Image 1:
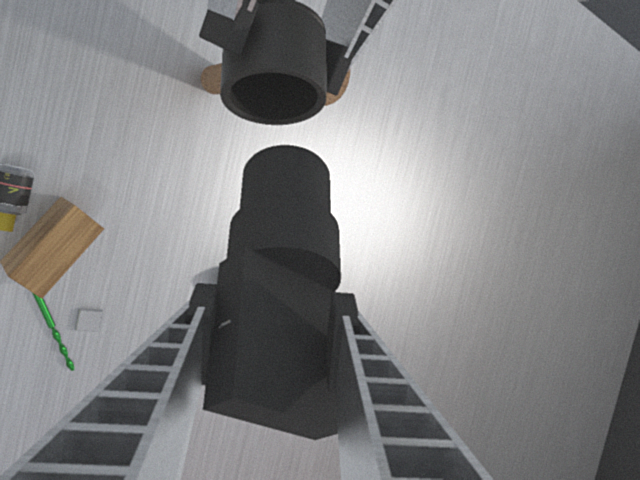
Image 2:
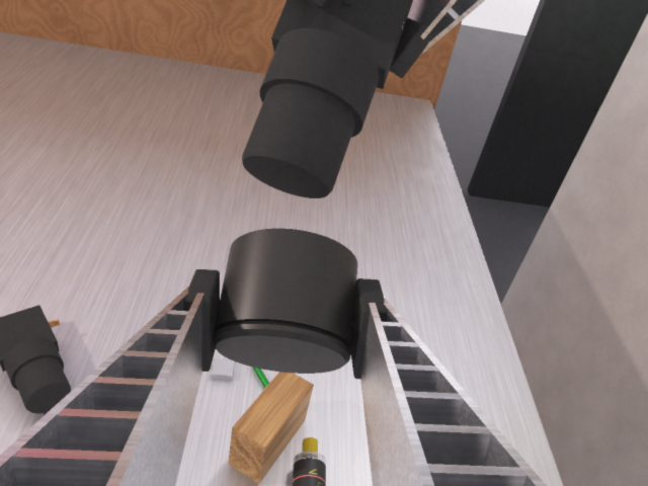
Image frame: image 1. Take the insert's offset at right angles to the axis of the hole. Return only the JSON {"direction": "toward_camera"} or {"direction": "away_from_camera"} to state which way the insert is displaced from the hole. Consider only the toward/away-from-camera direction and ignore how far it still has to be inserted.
{"direction": "away_from_camera"}
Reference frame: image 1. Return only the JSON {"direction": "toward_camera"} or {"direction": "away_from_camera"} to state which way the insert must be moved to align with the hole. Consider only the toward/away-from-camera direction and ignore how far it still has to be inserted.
{"direction": "toward_camera"}
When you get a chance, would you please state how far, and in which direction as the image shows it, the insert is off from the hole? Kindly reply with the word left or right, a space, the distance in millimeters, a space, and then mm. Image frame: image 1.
right 4.6 mm
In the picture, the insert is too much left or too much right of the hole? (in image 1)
Too much right
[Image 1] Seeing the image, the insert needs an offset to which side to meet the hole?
The left
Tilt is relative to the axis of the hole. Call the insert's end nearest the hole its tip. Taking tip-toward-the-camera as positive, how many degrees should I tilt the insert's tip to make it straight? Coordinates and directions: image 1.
17.7 degrees
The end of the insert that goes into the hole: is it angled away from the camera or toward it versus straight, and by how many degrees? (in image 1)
Away from the camera, 17.7°
